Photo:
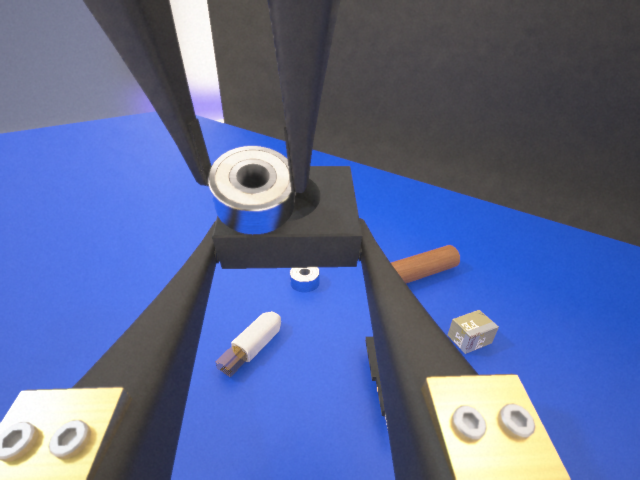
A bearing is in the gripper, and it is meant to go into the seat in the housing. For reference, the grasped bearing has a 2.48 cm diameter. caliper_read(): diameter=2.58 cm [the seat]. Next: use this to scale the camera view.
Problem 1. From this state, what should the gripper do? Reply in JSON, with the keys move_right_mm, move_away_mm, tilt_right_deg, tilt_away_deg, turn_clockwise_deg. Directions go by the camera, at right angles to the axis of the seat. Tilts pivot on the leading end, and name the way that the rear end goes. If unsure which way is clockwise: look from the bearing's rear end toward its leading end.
{"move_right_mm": 9.2, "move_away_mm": 6.2, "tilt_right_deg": -3, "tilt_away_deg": 10, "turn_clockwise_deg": 0}
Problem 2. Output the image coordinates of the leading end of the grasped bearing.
[255, 201]
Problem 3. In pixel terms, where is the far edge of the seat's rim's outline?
[279, 172]
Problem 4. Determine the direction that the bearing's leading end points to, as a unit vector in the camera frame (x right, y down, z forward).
[-0.11, 0.53, 0.84]
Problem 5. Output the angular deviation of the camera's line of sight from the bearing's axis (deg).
38.5°
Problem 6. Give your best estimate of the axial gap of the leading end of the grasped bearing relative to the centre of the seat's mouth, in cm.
0.39 cm
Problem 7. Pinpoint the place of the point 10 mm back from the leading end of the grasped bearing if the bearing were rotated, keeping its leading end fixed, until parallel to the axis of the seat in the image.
[251, 175]
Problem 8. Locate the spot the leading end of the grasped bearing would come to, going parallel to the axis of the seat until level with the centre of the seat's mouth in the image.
[256, 210]
